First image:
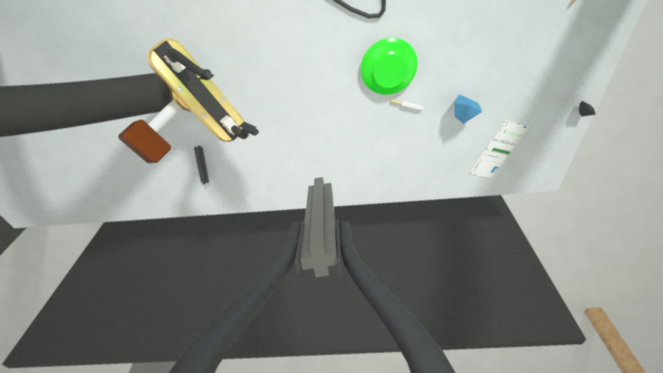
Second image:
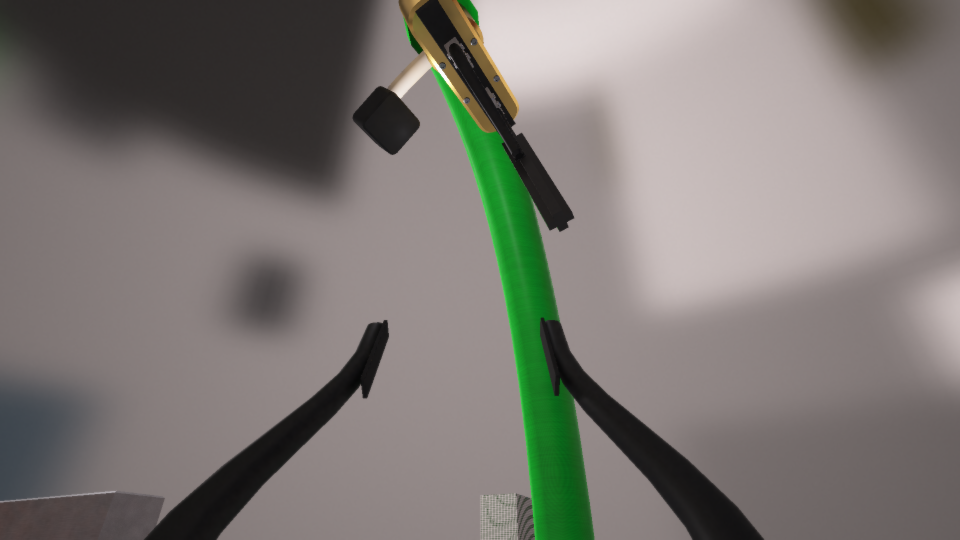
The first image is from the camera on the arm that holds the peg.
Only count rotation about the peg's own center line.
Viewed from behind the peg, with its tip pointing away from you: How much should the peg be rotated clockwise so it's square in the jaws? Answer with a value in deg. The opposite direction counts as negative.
8
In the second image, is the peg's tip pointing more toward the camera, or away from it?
Toward
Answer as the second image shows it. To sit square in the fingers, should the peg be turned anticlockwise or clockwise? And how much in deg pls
Anticlockwise, 8°
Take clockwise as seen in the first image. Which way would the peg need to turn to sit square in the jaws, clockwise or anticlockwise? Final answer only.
Clockwise
